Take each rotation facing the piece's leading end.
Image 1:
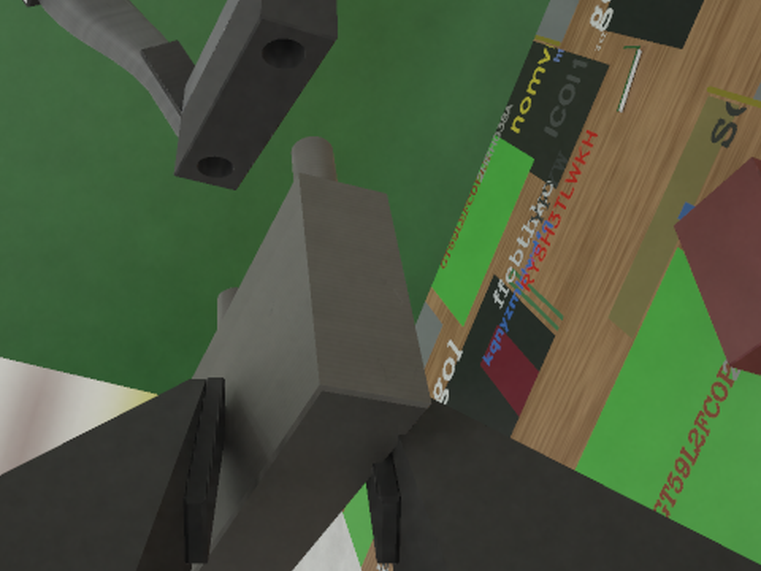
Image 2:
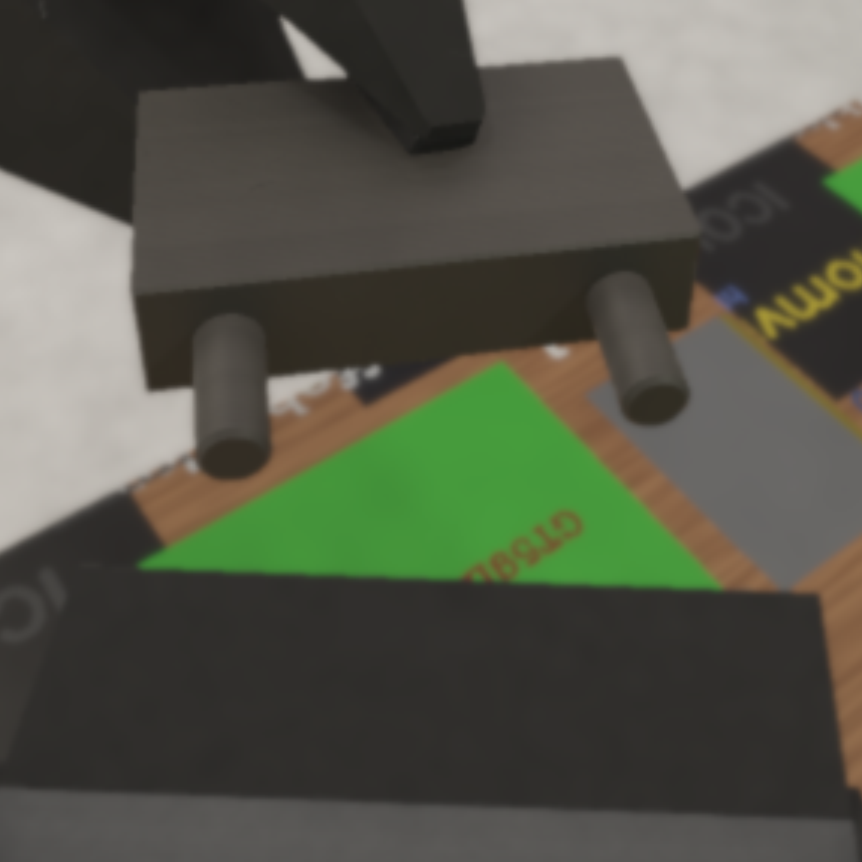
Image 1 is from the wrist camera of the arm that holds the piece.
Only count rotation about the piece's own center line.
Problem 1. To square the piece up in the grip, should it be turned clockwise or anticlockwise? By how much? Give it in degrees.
21 deg clockwise
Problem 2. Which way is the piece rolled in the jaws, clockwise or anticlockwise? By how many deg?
21 deg anticlockwise
